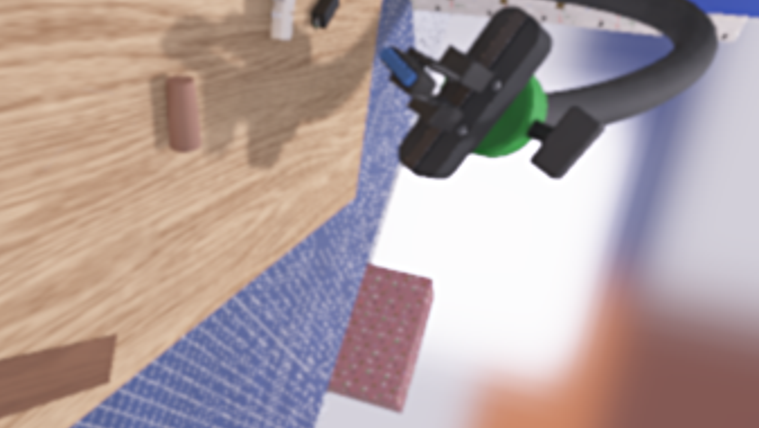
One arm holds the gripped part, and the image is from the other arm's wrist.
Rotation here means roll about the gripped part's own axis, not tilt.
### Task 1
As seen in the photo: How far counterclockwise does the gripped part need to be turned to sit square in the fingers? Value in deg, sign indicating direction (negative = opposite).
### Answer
+8
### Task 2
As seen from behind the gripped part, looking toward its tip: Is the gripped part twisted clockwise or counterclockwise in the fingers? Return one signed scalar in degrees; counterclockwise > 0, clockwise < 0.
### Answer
+8
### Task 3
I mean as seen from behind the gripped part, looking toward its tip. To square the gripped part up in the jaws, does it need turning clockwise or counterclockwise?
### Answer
clockwise
